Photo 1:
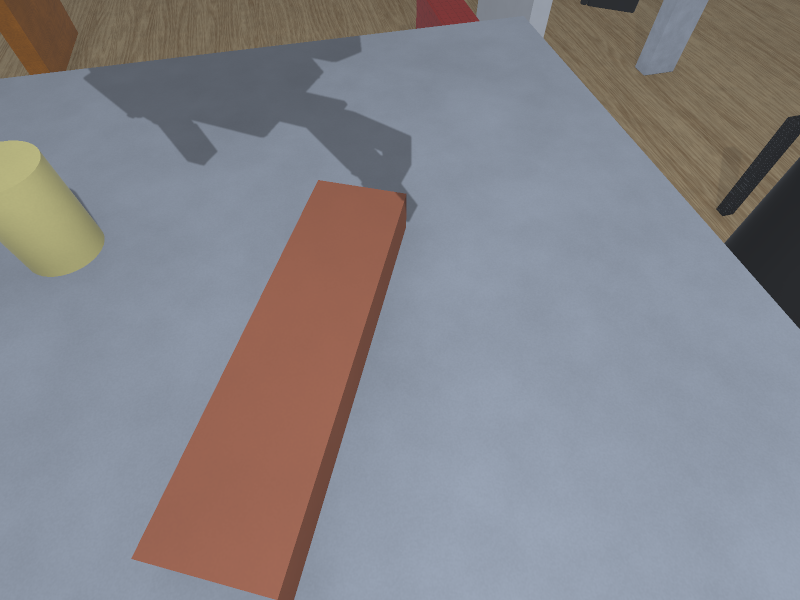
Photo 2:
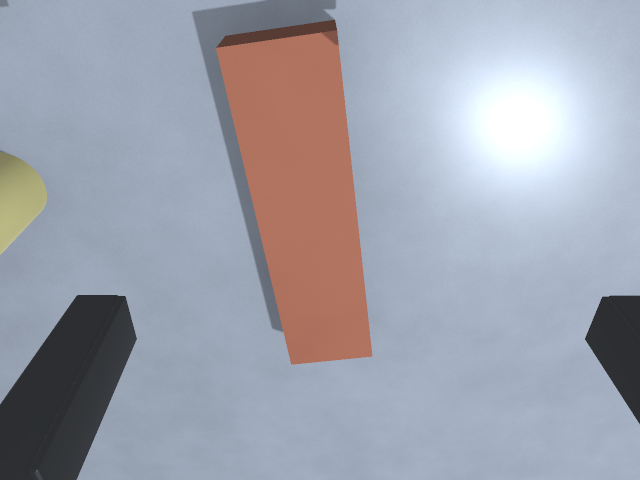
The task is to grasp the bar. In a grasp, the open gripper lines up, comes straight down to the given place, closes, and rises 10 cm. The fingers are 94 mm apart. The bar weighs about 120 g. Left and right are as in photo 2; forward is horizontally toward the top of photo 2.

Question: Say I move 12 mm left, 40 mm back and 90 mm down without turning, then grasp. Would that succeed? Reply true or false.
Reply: false

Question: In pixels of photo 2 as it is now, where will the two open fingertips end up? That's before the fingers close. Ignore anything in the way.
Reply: (193, 240) and (427, 240)

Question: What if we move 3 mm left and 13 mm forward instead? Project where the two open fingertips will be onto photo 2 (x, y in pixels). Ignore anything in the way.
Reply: (102, 265) and (597, 266)

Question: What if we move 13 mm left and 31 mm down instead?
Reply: (118, 236) and (484, 237)

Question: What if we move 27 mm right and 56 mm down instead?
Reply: (281, 190) and (593, 191)

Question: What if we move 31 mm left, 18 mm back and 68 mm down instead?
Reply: (112, 222) and (390, 223)

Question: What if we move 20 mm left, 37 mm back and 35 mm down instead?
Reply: (128, 332) and (438, 332)

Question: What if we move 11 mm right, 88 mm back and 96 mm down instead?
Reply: (260, 320) and (461, 320)
